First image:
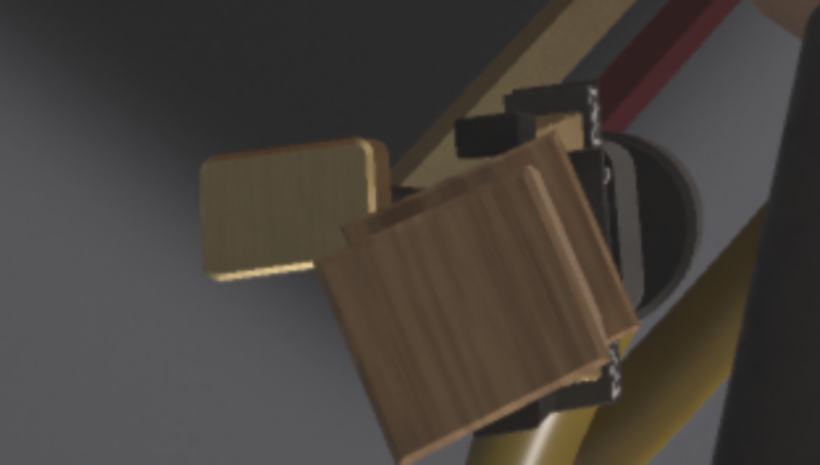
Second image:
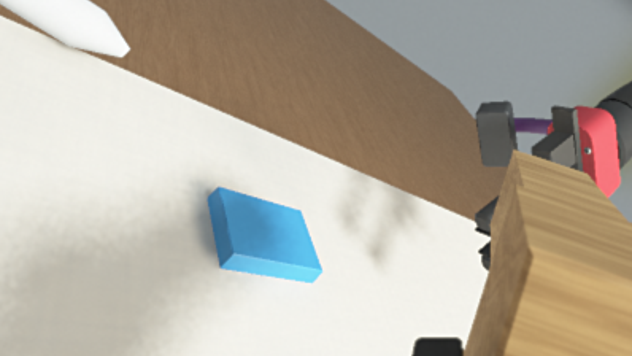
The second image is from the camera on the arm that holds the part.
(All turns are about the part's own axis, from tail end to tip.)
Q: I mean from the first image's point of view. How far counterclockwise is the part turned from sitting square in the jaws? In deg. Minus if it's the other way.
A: 18.1
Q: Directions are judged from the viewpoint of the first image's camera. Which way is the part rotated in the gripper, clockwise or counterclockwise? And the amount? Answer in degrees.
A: Counterclockwise, 18.1°
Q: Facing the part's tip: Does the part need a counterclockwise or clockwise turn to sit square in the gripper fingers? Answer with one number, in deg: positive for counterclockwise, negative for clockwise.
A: -18.1
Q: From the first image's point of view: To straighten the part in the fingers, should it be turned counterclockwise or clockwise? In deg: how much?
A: Clockwise, 18.1°
